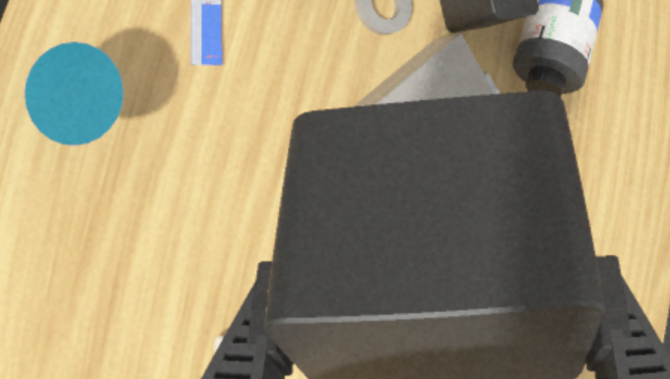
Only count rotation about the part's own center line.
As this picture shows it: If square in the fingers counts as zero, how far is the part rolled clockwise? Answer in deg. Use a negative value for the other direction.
-5
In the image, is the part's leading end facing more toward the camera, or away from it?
away
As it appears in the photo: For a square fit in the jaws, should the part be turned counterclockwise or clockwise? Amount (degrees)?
5° clockwise
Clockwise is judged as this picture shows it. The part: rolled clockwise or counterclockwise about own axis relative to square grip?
counterclockwise
